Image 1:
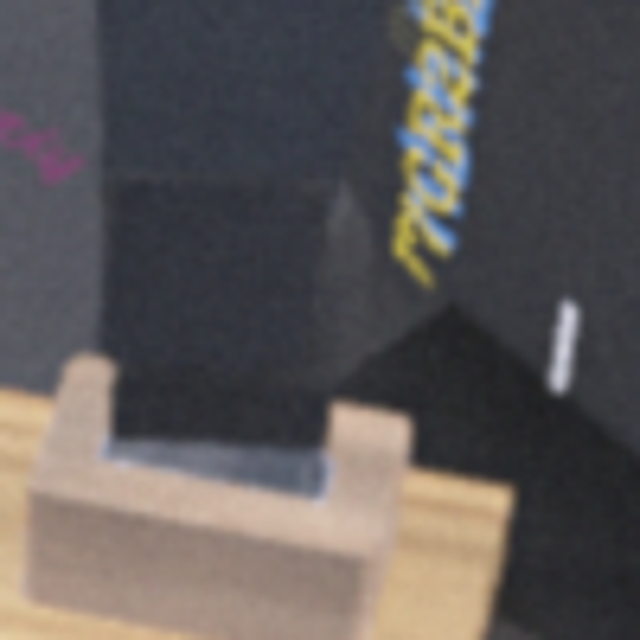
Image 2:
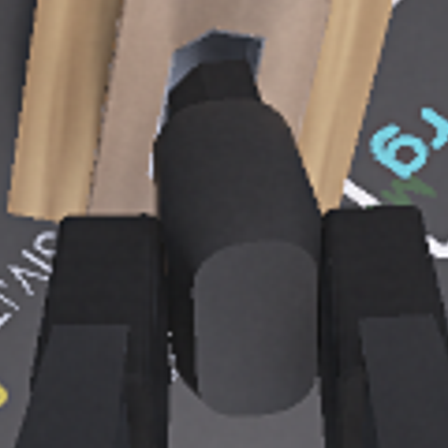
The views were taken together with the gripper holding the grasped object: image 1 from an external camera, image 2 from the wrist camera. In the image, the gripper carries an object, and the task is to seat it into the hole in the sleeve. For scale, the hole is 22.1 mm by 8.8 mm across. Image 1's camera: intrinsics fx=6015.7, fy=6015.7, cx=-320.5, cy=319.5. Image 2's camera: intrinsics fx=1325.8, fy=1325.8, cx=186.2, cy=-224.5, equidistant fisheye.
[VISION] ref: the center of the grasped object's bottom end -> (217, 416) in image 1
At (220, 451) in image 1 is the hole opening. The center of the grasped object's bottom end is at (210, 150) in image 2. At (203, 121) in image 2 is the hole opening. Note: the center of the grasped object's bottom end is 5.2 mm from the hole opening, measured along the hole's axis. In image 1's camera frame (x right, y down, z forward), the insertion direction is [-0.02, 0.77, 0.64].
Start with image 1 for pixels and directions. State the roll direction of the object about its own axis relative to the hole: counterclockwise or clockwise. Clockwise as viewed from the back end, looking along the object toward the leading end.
Counterclockwise
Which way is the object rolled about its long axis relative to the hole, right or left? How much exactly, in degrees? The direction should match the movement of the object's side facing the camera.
Right, 12.3 degrees
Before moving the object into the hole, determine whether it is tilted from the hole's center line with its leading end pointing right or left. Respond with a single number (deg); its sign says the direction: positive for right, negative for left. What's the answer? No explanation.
-0.8
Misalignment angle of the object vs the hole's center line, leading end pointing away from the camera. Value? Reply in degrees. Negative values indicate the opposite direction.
+7.6
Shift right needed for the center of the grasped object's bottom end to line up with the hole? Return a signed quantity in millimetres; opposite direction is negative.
+1
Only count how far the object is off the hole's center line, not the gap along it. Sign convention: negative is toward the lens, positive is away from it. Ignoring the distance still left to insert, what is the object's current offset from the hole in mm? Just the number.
-1
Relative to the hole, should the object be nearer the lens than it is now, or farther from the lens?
Farther
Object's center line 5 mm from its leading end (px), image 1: (221, 382)
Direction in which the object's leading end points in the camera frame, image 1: [-0.02, 0.68, 0.74]
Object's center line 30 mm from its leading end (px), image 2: (254, 322)
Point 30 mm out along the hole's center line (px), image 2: (199, 285)
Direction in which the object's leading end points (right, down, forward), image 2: [-0.11, -0.25, 0.96]
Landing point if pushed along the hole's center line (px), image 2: (210, 126)
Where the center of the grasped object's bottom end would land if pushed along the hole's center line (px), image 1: (213, 455)
